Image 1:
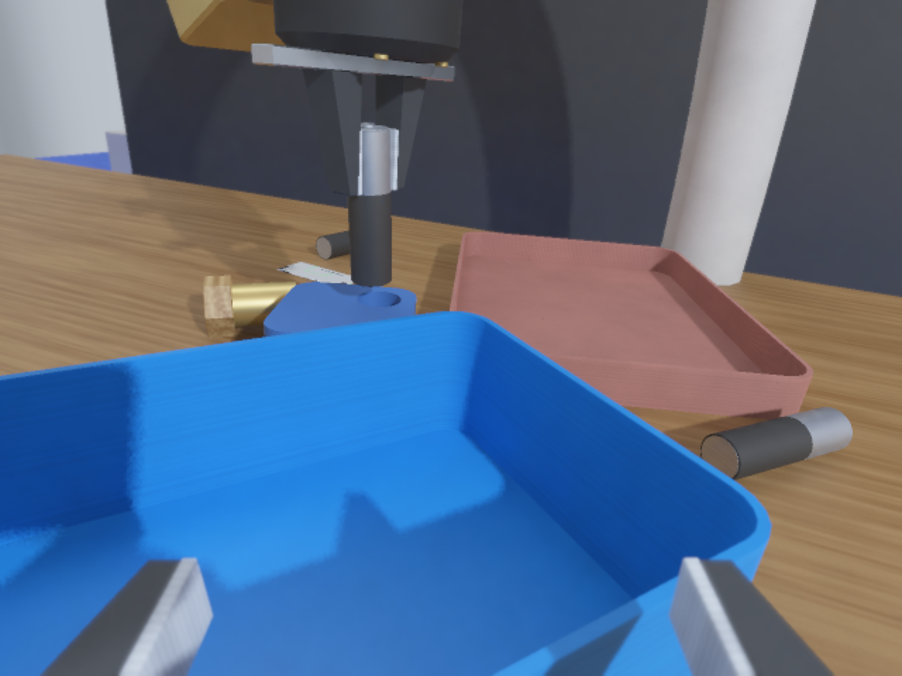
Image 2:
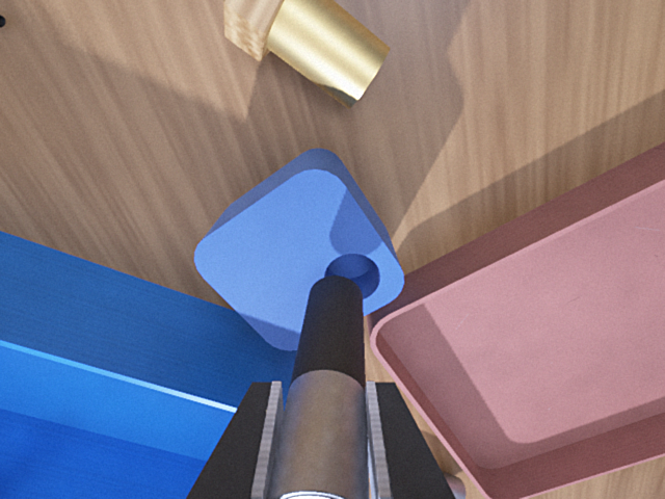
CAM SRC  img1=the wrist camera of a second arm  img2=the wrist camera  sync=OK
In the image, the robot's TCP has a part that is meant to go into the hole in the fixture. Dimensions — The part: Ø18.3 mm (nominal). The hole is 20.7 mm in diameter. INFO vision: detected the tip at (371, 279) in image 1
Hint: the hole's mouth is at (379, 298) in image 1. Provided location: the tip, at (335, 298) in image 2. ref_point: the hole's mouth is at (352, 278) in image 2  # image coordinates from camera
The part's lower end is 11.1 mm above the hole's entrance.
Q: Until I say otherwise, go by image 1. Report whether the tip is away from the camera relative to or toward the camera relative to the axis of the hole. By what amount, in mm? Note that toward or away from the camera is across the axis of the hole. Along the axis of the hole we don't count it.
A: toward, 5.1 mm

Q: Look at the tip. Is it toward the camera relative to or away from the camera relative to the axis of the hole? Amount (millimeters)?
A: toward, 5.1 mm

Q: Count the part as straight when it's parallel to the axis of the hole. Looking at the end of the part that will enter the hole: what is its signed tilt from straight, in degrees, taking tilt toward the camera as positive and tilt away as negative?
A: -3°

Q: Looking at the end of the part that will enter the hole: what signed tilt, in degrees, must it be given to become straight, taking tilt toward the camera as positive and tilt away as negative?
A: 3°
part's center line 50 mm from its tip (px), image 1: (368, 166)
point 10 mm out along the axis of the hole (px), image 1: (379, 278)
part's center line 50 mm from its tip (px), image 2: (323, 438)
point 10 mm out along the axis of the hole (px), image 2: (353, 294)
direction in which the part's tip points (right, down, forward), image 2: [0.07, -0.45, 0.89]
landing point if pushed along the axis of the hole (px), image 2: (335, 280)
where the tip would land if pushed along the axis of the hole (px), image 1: (371, 302)

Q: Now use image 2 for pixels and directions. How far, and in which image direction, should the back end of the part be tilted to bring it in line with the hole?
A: 4° to the right
